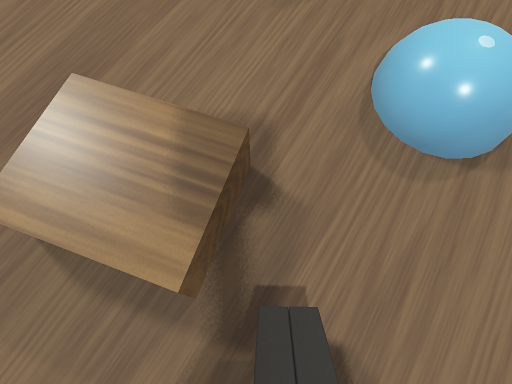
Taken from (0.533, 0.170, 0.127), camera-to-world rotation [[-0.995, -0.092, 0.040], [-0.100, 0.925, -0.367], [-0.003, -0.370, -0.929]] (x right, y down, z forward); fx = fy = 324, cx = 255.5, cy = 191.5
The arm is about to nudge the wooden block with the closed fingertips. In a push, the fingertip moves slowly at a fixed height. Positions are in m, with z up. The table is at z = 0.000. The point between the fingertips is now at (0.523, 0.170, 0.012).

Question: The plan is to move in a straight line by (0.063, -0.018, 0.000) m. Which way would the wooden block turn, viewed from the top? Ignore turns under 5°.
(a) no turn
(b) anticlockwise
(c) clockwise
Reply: c
